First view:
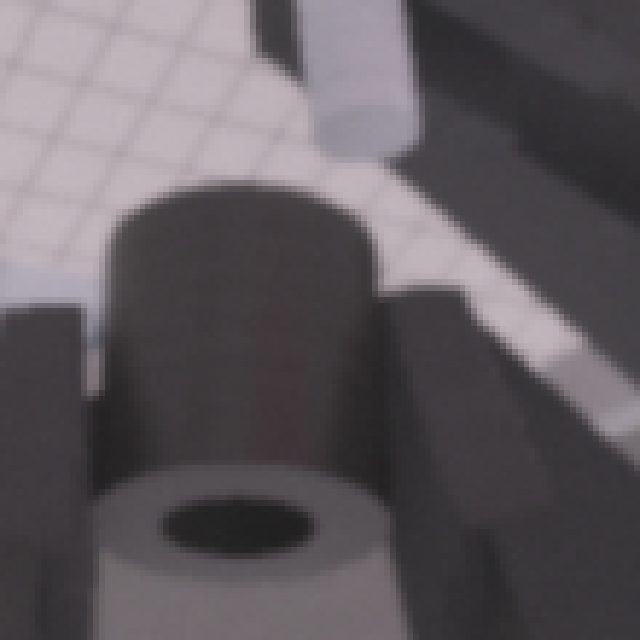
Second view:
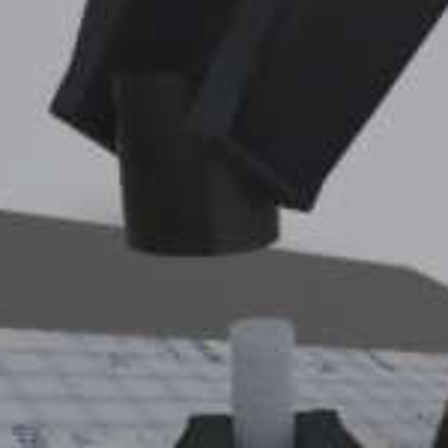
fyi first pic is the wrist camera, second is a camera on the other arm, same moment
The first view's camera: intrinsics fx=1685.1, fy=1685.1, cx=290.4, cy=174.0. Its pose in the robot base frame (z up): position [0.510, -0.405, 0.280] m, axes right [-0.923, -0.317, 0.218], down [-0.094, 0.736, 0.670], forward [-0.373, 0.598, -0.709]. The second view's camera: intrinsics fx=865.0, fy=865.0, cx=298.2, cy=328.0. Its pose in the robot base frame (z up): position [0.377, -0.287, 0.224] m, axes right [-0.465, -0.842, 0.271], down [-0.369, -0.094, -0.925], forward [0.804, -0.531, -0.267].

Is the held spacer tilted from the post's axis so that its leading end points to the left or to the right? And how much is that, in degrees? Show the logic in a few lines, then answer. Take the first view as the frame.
Leading end at (242, 255)
10 mm back along its center line: (240, 388)
If it were straight, that would be at (251, 390)
The difference has a component of 10.9 px to the left
At about 15.53 px/mm, that's 10.9 / 15.53 = 0.7 mm
Its rear end leans asin(0.7 / 10) = 4° that way, so its leading end points to the right
Final answer: Right, 4°
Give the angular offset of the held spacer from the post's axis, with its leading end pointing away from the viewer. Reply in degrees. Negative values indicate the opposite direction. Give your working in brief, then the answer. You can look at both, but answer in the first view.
Leading end at (242, 255)
10 mm back along its center line: (240, 388)
If it were straight, that would be at (251, 390)
The difference has a component of 2.7 px toward the viewer
At about 6.68 px/mm, that's 2.7 / 6.68 = 0.4 mm
Its rear end leans asin(0.4 / 10) = 2° that way, so its leading end points away from the viewer
Final answer: 2
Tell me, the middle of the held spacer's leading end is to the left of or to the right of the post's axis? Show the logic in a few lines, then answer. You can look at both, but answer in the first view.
Leading end at (242, 255), post at (365, 134)
Gap along the axis ≈ 9.0 mm
Pushed straight on, it lands at (234, 144)
Its miss has a component of 131.7 px to the left
Scale that way ≈ 14.18 px/mm
Offset = 131.7 / 14.18 = 9.3 mm
Final answer: Left
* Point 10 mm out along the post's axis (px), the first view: (380, 257)
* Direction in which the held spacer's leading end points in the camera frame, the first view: [-0.01, -0.83, 0.56]
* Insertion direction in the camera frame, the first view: [-0.08, -0.84, 0.53]
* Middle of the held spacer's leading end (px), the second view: (203, 241)
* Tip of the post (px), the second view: (262, 328)
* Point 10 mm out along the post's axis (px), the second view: (261, 246)
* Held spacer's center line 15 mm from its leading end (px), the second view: (196, 113)
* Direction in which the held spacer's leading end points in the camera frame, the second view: [0.03, 0.96, 0.29]
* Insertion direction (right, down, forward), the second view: [-0.01, 0.93, 0.36]
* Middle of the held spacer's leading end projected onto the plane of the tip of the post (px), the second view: (206, 311)
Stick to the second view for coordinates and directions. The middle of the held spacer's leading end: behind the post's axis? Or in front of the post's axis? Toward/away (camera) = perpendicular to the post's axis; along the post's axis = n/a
Behind
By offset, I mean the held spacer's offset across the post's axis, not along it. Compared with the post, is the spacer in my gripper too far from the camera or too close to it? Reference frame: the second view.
It's too far from the camera.
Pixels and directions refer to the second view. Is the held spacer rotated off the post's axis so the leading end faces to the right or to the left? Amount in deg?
Right, 1°
